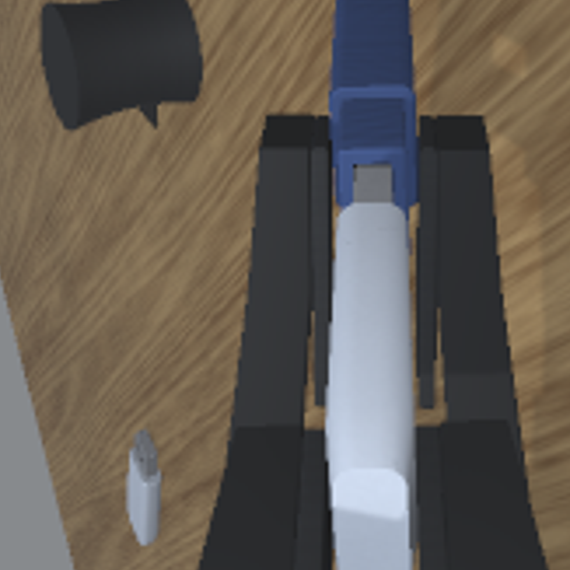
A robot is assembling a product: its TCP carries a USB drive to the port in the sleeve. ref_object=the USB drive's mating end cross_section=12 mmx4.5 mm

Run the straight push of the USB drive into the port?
Yes. It's lined up and straight, so slide it straight in.
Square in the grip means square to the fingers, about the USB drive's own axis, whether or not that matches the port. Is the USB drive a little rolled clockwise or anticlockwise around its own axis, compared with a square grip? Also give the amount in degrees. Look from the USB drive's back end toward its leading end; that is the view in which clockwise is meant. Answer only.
0°
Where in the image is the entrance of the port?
(374, 206)
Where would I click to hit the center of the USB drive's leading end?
(374, 207)
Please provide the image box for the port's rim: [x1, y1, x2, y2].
[352, 162, 395, 249]
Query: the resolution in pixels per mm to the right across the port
8.1
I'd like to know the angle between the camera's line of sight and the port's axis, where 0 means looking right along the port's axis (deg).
34°
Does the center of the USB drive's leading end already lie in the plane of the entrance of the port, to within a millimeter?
Yes
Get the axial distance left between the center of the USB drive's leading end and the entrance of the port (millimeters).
0.2 mm
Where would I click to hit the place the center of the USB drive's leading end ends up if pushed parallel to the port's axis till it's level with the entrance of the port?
(374, 206)
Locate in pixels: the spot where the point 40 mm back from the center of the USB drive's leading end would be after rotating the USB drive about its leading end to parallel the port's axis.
(375, 448)
